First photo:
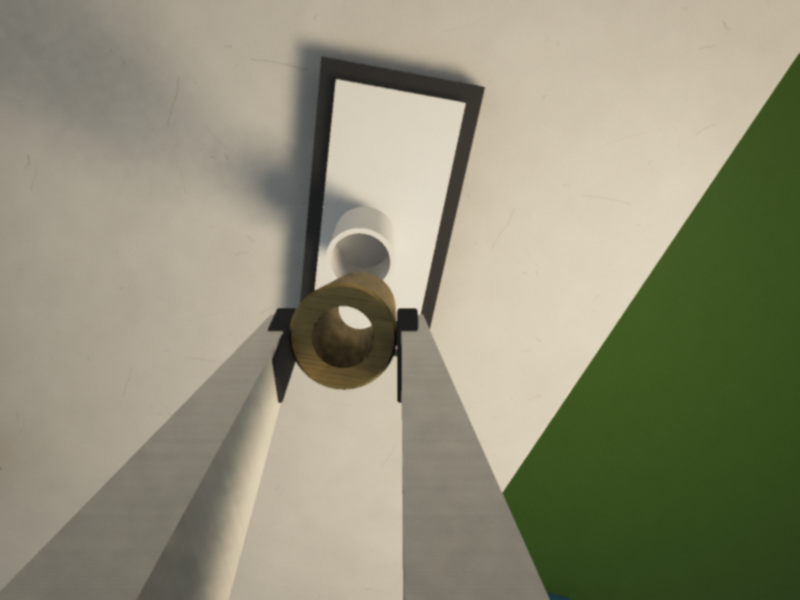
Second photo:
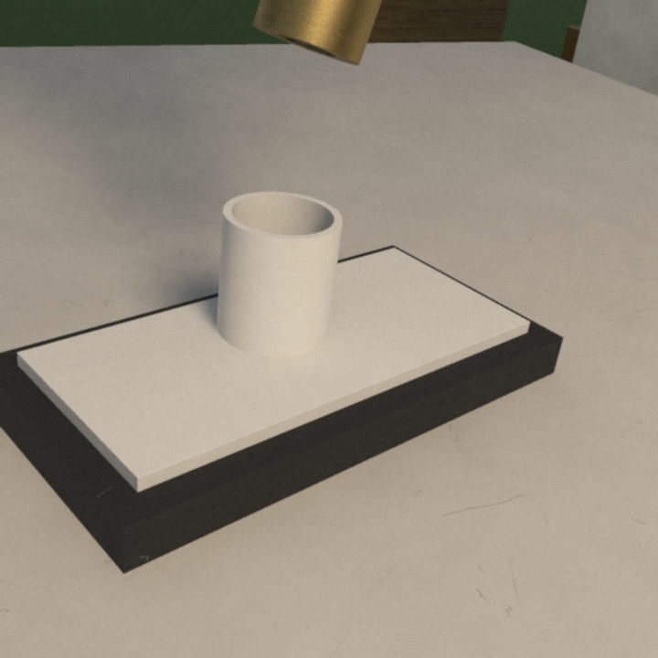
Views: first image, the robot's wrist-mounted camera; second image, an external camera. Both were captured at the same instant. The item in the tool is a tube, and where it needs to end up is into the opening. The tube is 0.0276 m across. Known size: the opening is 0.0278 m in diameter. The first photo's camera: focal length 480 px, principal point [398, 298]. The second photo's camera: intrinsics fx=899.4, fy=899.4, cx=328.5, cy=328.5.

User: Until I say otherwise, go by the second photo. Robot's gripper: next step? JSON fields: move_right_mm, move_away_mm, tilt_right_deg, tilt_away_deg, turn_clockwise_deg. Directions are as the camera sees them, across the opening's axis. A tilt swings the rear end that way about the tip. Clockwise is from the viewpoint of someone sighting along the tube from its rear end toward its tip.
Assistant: {"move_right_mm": -1.9, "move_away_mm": 2.3, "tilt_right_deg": -14, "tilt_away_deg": -16, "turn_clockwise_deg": 0}
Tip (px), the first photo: [359, 308]
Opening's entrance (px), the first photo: [360, 261]
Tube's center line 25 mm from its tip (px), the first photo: [354, 317]
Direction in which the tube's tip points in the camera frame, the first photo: [-0.01, -0.10, 0.99]
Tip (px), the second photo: [306, 45]
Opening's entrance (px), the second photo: [283, 214]
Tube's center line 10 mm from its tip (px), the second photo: [319, 4]
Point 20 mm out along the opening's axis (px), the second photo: [289, 142]
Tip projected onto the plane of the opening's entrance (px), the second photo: [289, 218]
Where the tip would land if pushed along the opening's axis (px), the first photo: [366, 262]
